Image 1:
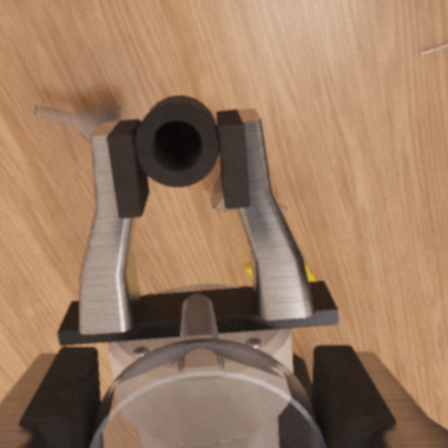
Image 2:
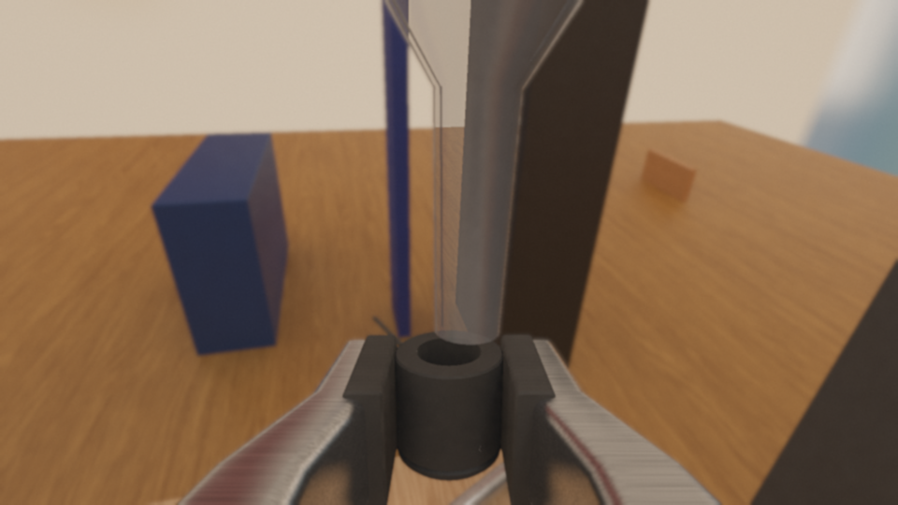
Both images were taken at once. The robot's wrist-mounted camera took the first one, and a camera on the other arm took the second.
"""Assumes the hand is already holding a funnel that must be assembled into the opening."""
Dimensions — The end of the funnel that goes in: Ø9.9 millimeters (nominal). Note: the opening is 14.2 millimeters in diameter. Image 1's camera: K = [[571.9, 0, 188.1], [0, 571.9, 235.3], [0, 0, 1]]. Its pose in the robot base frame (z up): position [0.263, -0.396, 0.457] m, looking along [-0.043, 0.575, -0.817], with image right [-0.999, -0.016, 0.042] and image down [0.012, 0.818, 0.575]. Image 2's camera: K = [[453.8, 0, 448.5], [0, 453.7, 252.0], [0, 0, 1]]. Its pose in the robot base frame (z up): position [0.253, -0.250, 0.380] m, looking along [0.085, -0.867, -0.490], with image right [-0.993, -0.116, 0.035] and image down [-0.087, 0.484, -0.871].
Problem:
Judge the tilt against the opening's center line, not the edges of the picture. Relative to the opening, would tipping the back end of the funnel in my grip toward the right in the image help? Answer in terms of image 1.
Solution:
No
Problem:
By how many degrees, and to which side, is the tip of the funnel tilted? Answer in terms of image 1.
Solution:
1.9° to the left
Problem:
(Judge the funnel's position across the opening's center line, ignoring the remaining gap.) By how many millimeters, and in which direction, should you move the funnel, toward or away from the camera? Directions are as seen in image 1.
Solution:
38.3 mm toward the camera
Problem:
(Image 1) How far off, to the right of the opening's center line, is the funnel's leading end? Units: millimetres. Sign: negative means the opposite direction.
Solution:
9.1
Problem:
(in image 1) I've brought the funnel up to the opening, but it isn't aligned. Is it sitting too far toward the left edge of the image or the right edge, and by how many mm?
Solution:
The right edge, 9.1 mm
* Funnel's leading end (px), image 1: (197, 307)
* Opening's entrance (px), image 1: (176, 146)
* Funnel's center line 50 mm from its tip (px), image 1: (204, 429)
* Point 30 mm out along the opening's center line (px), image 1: (171, 169)
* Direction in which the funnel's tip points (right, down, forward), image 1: [-0.01, -0.32, 0.95]
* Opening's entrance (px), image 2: (449, 350)
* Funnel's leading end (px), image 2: (466, 331)
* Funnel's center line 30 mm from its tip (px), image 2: (478, 72)
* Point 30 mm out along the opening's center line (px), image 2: (449, 214)
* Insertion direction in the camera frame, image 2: [0.00, 0.98, 0.22]
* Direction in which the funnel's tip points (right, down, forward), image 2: [-0.03, 0.97, 0.22]
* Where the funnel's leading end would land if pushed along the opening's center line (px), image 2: (465, 478)
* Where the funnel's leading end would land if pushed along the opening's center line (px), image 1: (198, 276)
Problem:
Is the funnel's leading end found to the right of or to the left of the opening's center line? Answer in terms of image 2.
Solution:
Right
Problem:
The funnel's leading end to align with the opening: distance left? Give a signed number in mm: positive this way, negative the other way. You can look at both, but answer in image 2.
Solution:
2.8
